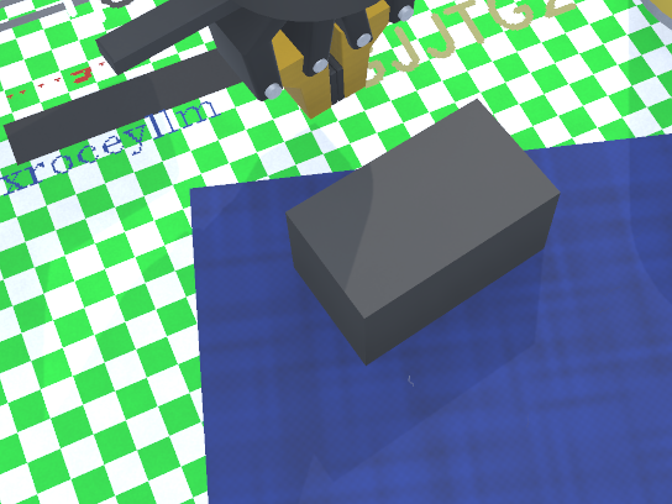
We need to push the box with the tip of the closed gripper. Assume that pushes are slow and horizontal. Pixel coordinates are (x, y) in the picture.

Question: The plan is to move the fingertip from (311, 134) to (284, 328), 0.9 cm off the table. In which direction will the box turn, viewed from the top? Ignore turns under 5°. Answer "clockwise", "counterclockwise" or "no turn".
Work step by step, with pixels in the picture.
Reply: In the picture, it goes mostly down.
The center of mass is at (421, 231). Projected to the push's height, it's at (420, 244).
The push's line passes left of the center of mass.
Pushing down, left of the center of mass, turns it counterclockwise.
Answer: counterclockwise
